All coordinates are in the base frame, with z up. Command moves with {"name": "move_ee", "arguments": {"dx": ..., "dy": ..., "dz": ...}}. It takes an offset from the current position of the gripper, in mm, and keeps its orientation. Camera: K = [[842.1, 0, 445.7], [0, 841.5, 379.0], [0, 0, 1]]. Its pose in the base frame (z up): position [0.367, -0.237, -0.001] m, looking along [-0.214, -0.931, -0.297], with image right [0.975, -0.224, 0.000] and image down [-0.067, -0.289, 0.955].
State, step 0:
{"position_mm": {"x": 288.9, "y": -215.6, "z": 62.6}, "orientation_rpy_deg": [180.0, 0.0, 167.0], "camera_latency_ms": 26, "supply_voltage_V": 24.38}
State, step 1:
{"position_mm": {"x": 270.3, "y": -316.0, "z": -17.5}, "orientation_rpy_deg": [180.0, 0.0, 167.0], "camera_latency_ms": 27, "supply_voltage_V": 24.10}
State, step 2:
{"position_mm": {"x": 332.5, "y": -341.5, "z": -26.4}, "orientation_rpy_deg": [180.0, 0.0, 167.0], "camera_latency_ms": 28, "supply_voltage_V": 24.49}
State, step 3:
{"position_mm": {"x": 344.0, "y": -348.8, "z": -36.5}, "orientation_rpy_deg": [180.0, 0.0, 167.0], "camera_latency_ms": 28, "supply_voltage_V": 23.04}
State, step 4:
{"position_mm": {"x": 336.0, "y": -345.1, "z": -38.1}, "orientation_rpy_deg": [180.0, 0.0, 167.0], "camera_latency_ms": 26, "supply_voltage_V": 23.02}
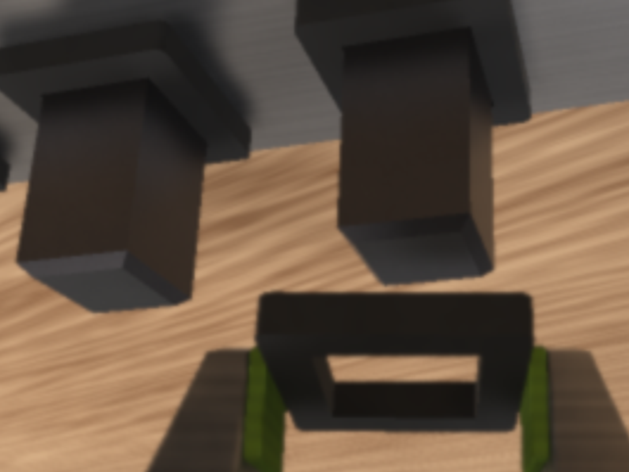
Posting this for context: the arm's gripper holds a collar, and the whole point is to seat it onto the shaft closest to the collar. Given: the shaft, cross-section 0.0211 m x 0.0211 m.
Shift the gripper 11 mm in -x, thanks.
{"name": "move_ee", "arguments": {"dx": -11.0, "dy": 0.0, "dz": 0.0}}
